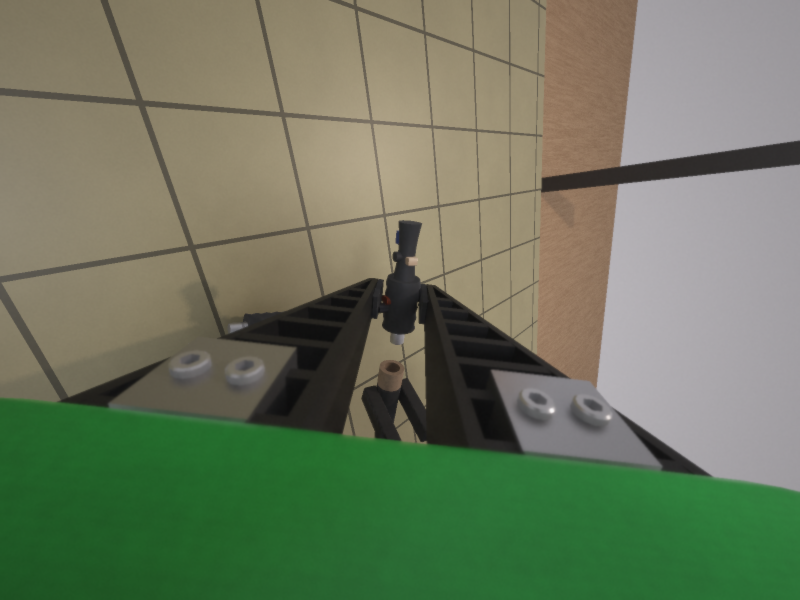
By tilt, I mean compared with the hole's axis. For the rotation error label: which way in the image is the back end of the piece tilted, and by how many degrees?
Left, 3°
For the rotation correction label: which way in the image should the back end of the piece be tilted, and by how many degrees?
Right, 3°
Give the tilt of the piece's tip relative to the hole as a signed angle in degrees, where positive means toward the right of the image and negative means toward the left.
+3°
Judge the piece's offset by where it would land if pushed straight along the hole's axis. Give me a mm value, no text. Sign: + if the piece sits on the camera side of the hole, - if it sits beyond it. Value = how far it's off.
-4.6
